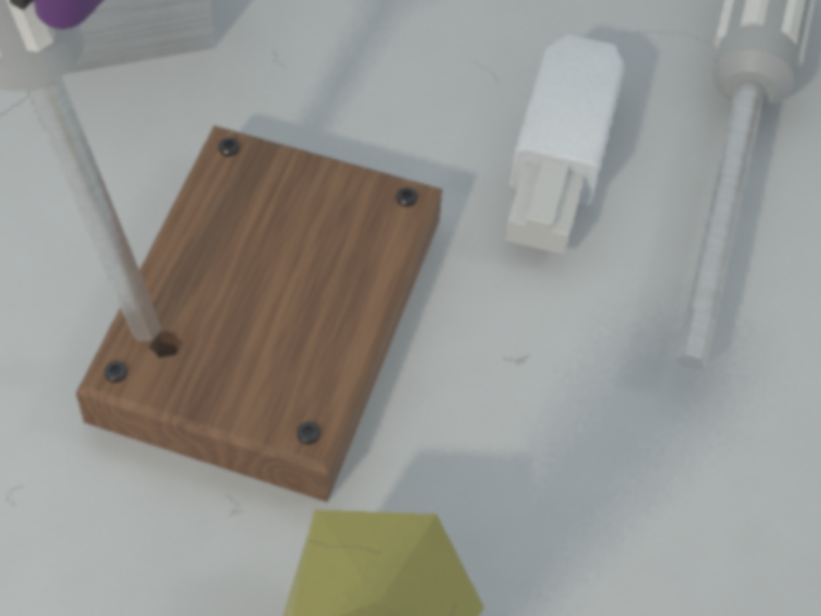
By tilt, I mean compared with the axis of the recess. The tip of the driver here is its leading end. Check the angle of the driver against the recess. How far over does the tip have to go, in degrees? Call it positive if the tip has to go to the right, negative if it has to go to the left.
-7.7°

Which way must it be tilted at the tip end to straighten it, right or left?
left

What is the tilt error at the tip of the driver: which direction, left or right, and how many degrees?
Right, 7.7°

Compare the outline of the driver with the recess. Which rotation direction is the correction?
Counterclockwise

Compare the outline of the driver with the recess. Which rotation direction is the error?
Clockwise

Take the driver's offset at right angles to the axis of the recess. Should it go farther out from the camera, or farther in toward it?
Farther in toward the camera, 2.1 mm.

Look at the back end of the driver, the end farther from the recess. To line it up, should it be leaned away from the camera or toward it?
Toward it

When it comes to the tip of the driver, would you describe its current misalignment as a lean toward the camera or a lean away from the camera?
Toward

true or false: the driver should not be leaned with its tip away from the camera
false

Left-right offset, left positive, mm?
2.9 mm
